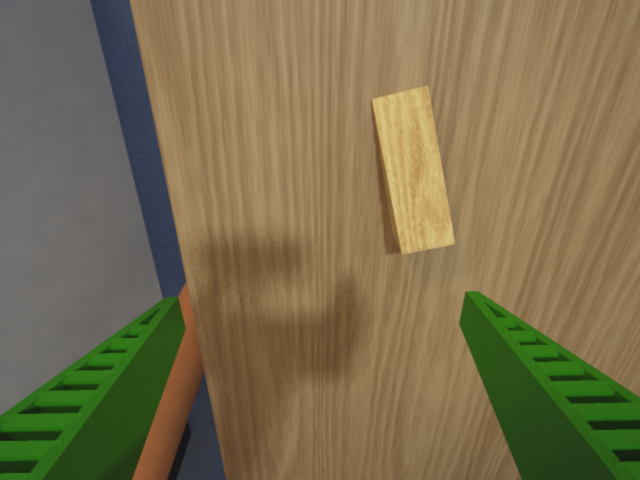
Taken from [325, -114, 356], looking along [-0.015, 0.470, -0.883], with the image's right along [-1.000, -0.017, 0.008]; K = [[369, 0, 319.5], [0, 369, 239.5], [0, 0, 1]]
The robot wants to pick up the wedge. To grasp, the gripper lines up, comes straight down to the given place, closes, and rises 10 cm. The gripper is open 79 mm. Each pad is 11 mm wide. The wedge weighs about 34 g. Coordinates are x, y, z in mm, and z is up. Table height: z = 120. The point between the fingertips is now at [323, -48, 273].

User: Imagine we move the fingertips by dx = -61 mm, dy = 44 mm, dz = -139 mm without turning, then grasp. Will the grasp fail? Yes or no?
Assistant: No
